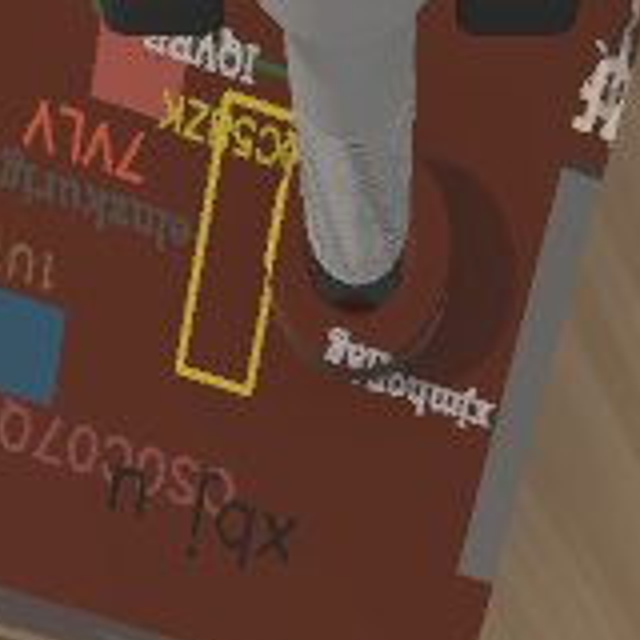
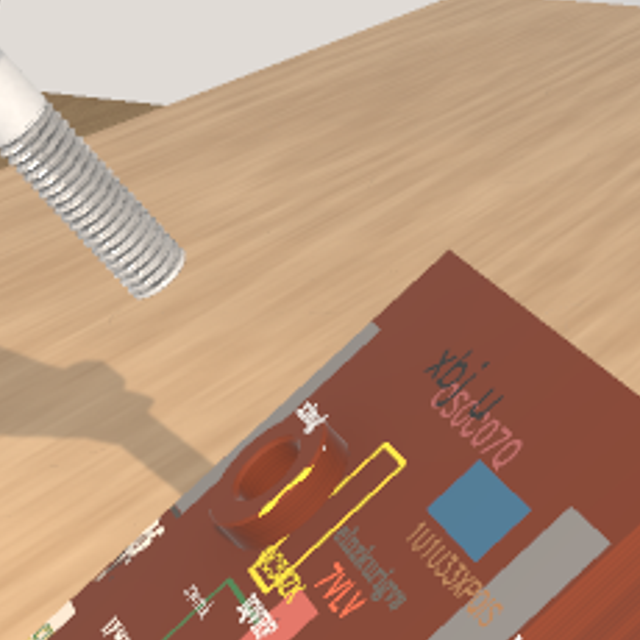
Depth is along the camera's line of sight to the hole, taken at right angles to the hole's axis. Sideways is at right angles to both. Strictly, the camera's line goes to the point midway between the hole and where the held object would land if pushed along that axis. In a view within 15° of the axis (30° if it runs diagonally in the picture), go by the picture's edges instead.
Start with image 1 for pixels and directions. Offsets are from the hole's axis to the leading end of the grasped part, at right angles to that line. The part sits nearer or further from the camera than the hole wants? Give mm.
Nearer, 7 mm.

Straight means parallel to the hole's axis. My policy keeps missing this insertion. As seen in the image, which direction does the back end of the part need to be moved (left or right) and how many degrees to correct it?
Right, 2 degrees

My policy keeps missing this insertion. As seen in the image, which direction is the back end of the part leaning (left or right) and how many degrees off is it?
Left, 2 degrees
